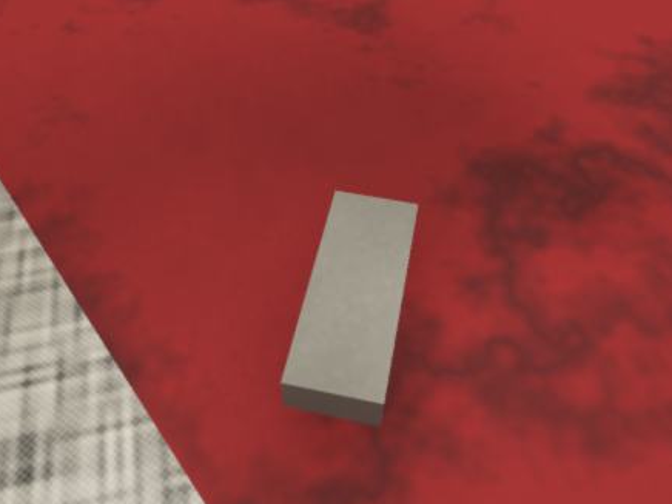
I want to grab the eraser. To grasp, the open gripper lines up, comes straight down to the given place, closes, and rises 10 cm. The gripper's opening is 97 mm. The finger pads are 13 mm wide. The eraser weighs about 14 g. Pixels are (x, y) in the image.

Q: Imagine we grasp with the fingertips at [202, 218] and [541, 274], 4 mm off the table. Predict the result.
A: It's held firmly, and lifts cleanly.
